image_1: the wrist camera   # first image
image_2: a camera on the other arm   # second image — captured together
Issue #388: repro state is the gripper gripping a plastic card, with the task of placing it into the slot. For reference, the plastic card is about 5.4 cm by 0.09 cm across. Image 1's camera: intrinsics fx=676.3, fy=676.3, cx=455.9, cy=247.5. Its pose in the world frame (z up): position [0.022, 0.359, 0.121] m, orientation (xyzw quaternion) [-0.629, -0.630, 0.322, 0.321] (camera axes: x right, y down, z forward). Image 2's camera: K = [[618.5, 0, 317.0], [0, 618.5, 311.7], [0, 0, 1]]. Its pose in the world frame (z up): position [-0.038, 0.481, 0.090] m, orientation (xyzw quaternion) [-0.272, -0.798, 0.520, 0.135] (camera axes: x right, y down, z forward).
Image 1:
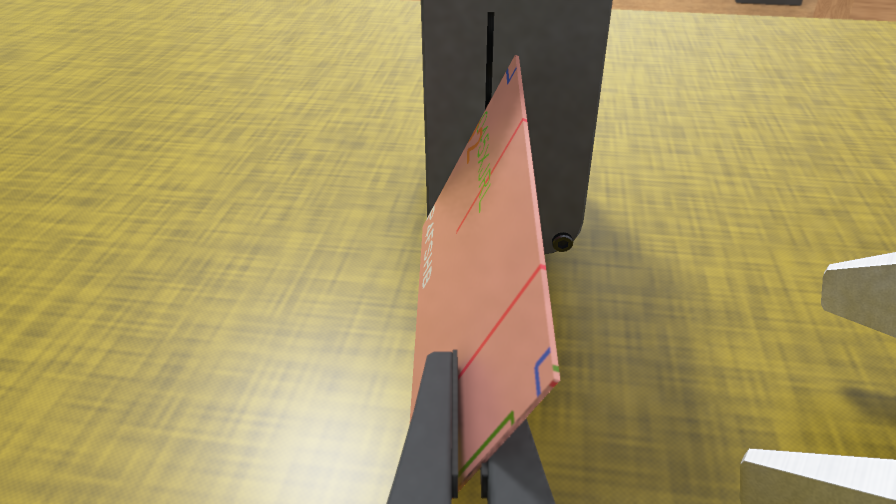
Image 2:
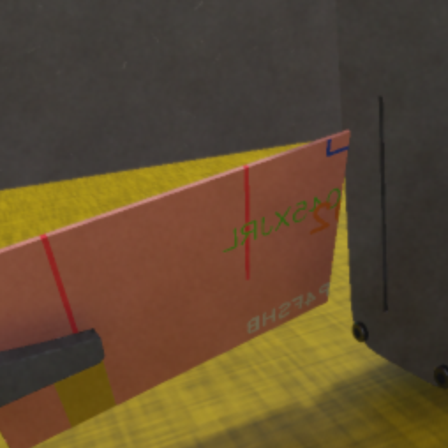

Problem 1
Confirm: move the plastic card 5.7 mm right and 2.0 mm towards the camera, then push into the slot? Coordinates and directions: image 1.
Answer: No. Tilt the plastic card's tail end 7 deg towards the camera, pivoting on its leading end. Twist it 24 deg counterclockwise, as seen from its tail end. Then make that move, and slide it straight in.
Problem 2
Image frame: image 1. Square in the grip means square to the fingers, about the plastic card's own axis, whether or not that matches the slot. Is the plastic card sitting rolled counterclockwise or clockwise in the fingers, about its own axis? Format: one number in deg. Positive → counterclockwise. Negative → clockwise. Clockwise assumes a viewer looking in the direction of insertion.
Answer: -24
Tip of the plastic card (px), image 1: [465, 149]
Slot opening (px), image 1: [487, 121]
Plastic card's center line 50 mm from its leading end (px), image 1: [466, 301]
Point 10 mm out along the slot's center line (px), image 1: [489, 139]
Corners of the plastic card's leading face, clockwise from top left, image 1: [512, 59], [515, 61], [427, 223], [424, 222]
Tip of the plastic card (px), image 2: [336, 226]
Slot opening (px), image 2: [383, 212]
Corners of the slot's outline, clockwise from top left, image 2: [378, 99], [383, 100], [387, 310], [383, 309]
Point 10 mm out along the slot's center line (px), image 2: [351, 221]
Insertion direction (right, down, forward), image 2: [0.81, -0.29, 0.50]
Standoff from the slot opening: 10.3 mm
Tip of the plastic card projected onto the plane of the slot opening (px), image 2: [369, 217]
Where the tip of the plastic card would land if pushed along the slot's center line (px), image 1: [465, 130]
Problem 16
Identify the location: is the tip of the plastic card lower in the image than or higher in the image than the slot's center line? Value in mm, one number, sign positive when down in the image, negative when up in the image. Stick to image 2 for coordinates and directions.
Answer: 0.2
